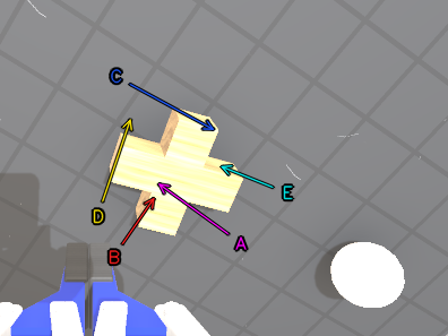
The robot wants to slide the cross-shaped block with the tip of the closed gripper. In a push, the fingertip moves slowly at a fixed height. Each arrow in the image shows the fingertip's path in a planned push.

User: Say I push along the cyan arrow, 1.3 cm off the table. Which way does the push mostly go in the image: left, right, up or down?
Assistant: left

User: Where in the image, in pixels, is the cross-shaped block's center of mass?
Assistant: (174, 172)

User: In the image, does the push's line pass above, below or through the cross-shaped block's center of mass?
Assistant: Above it

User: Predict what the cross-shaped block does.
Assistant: It slides, and turns counterclockwise by about 10° (seen from above).
